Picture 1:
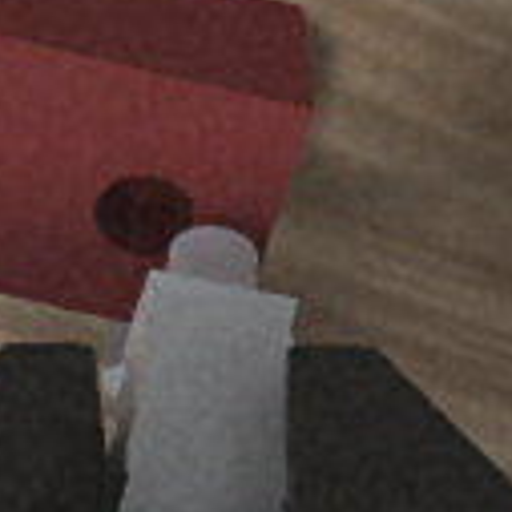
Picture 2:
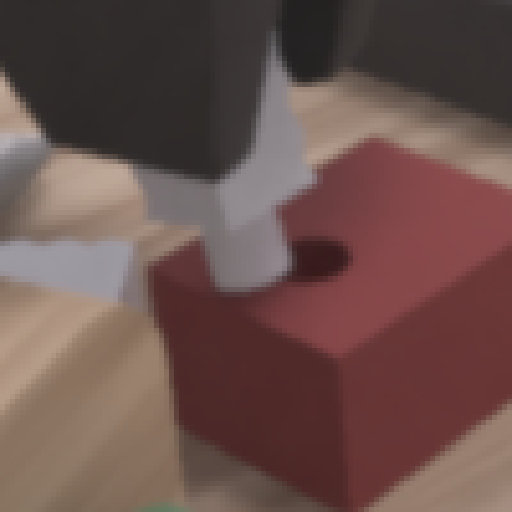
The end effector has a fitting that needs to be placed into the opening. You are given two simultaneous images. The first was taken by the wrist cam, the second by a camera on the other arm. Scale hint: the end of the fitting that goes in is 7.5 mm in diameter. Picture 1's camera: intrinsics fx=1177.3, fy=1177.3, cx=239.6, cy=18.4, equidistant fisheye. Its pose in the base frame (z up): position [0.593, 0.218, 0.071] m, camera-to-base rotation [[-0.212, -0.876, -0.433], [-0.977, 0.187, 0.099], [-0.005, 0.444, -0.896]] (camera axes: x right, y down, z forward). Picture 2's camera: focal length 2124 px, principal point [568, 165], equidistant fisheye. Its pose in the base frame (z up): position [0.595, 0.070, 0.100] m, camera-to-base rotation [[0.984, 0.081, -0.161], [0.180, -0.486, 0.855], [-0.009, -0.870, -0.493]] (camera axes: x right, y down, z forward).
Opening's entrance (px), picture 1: [145, 217]
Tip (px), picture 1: [213, 252]
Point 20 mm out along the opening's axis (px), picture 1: [125, 379]
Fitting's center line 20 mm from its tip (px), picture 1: [194, 457]
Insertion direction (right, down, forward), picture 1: [0.01, -0.44, 0.90]
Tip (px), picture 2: [253, 273]
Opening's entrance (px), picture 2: [308, 259]
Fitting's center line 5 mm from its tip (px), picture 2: [239, 227]
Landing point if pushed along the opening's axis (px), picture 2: [254, 282]
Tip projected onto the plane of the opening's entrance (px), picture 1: [214, 245]
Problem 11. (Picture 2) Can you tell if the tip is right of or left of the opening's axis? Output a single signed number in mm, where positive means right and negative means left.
-6
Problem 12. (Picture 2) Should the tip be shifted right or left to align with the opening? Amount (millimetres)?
Right, 6 mm
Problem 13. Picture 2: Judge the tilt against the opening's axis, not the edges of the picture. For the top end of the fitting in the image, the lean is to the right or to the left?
left
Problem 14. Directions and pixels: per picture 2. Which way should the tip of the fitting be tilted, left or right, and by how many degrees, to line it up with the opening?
Left, 10 degrees
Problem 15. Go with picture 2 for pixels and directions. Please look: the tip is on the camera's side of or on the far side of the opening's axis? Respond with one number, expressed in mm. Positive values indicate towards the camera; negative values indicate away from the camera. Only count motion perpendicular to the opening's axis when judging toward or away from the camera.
3
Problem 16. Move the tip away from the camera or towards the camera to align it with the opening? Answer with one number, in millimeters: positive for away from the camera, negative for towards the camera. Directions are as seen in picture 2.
3
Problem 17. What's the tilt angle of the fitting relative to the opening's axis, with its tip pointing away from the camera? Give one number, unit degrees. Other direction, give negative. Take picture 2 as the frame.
-10
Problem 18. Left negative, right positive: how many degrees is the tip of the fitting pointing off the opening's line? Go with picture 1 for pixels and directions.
2°
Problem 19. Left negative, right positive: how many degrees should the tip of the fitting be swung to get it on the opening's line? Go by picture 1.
-2°
